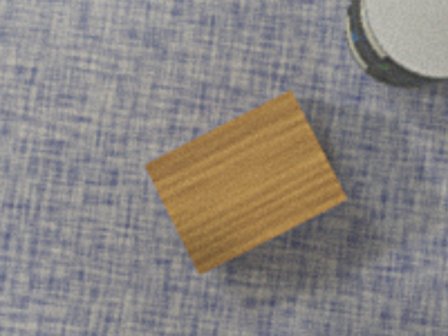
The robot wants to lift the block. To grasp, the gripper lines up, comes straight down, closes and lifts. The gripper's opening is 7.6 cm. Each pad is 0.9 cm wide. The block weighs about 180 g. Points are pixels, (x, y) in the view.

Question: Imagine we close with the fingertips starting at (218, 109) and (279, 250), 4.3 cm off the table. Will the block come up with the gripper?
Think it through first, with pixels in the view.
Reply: Way in: clear.
The fingers overlap it by 2.3 cm from their tips.
Width at the pads: 5.8 cm
Once gripped, the pads press on it head-on.
Weight: about 180 g
Center of mass: (247, 178), 0.3 cm horizontally from the middle of where it's gripped
The pads can hold that.
Answer: Yes.
